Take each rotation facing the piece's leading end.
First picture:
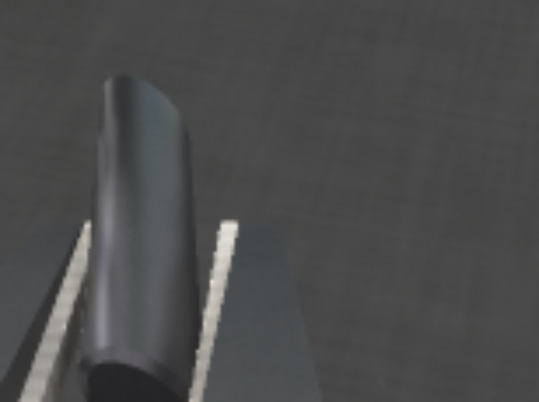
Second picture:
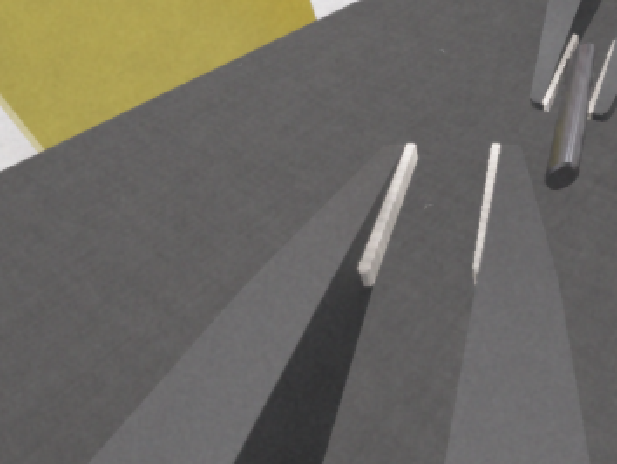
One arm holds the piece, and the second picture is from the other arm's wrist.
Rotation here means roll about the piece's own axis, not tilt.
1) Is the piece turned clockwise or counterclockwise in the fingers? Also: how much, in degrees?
29 degrees clockwise
